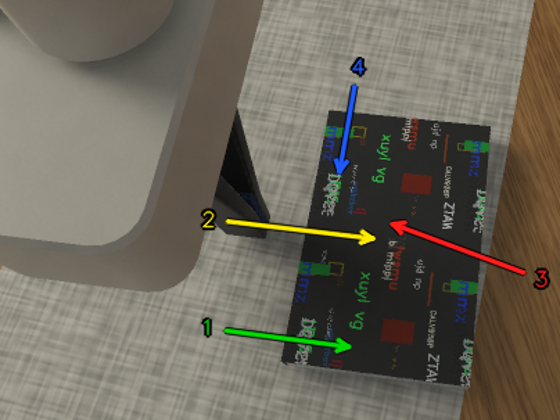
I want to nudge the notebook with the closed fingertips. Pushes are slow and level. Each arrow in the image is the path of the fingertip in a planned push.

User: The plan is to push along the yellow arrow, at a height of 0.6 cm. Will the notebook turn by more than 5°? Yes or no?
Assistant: No
